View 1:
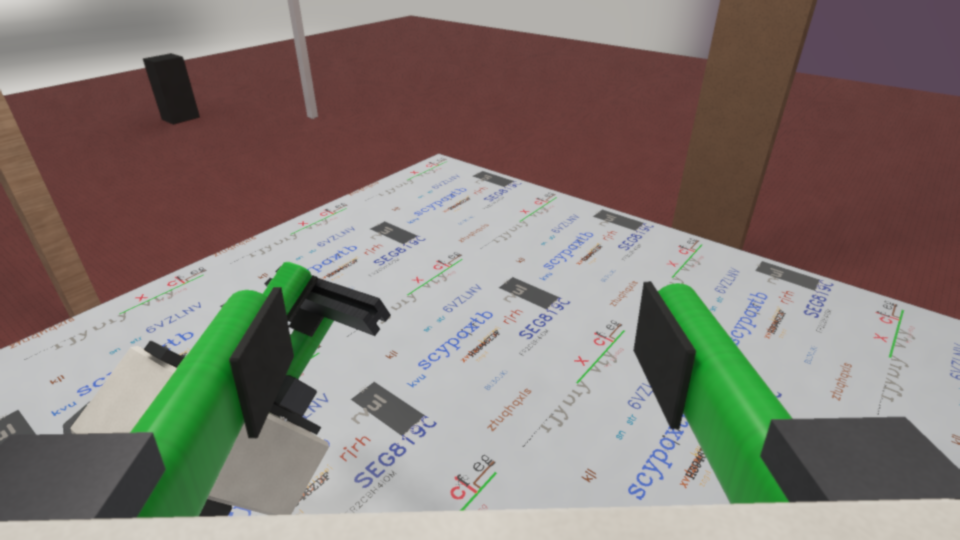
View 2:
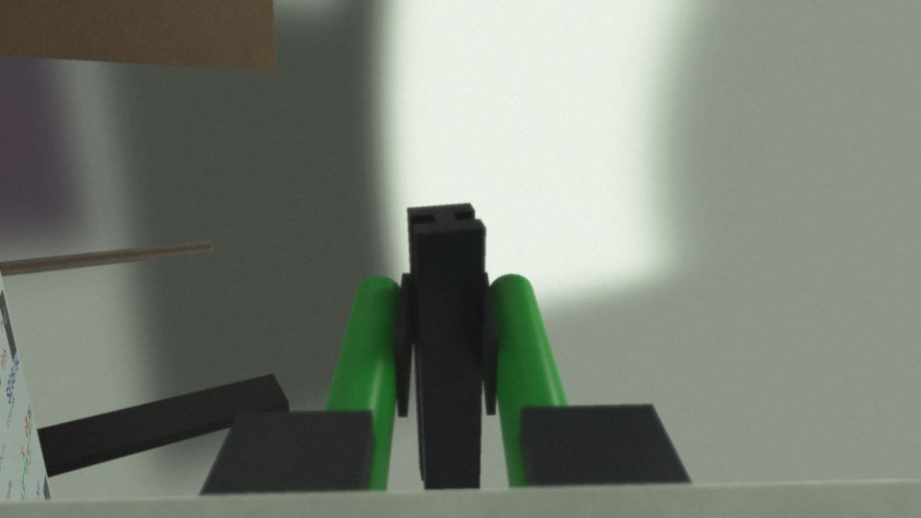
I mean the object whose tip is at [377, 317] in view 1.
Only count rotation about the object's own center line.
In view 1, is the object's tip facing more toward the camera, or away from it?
Toward

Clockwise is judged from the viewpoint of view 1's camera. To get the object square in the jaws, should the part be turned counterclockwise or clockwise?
Counterclockwise

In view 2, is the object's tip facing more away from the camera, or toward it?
Away
